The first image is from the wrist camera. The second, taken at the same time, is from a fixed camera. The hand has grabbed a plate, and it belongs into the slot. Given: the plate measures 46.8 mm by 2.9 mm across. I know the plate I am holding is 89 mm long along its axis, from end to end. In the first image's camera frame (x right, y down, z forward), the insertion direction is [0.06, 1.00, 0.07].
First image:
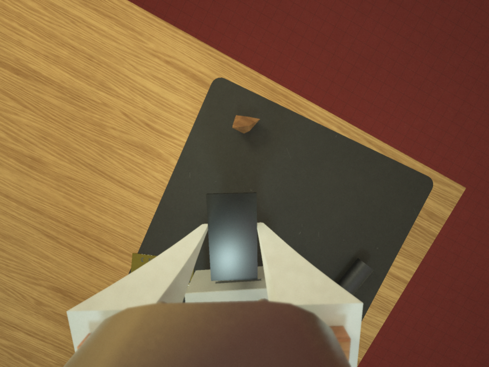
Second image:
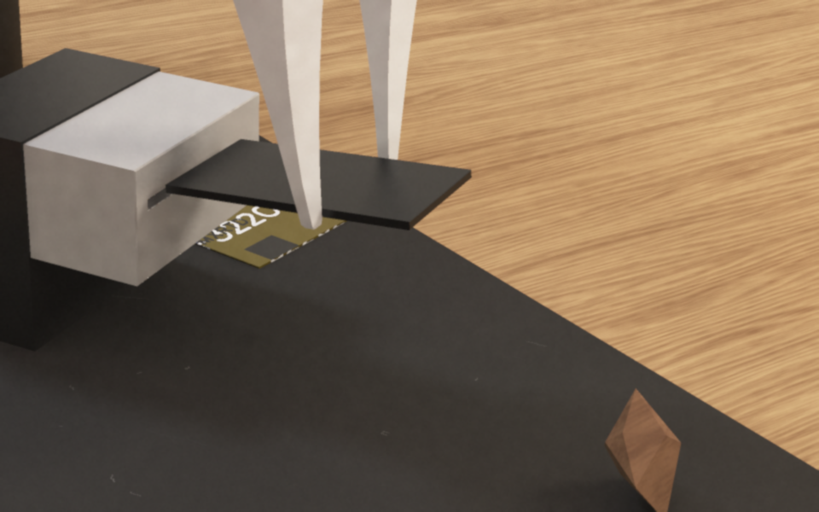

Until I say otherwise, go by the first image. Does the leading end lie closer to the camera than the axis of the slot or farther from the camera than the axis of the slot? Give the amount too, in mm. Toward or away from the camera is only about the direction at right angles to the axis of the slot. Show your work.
The first image: leading end at (234, 279), slot at (238, 280)
The second image: leading end at (204, 164), slot at (186, 179)
Let g be the gap along the axis, d the offset away from the first image's camera, and s the offset to the right in the first image
s ≈ -4.1 mm
In the first image it looks 1.7 mm out along the axis: 0.85 g + 0.52 d + 0.01 s = 1.7
In the second image it looks -6.3 mm across the axis (down is positive): 0.85 d + 0.53 s = -6.3
Solving: g = 5.0 mm, d = -4.9 mm
Answer: 4.9 mm closer
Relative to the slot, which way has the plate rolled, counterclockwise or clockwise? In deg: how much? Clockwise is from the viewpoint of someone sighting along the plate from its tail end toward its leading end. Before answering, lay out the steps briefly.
Across its leading end, its midline runs from (211, 280) to (257, 278)
Matched to the slot, that would run from (211, 280) to (257, 278)
So it's rolled about 0°
Answer: 0 degrees
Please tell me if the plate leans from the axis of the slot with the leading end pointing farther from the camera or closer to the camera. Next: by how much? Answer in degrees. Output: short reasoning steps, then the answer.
If it were straight, the plate would be seen about 59° from end-on
It's seen about 53° from end-on
Its tail end leans 59 - 53 = 6° closer to the camera, so its leading end points farther from the camera
Answer: 6 degrees farther
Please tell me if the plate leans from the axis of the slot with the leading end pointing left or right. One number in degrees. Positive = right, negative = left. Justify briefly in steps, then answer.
Leading end at (234, 279)
50 mm back along its center line: (232, 232)
If it were straight, that would be at (231, 231)
The difference has a component of 1.6 px right
At about 1.02 px/mm, that's 1.6 / 1.02 = 1.6 mm
Its tail end leans asin(1.6 / 50) = 2° that way, so its leading end points left
Answer: -2
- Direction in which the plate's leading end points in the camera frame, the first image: [0.02, 0.99, 0.17]
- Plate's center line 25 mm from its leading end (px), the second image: (267, 173)
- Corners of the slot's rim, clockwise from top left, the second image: (147, 199), (221, 151), (221, 161), (148, 210)
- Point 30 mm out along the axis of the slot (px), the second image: (263, 198)
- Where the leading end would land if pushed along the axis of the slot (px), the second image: (191, 161)
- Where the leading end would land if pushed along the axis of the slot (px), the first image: (234, 284)
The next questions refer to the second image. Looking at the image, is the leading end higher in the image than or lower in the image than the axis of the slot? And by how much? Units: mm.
6.3 mm higher
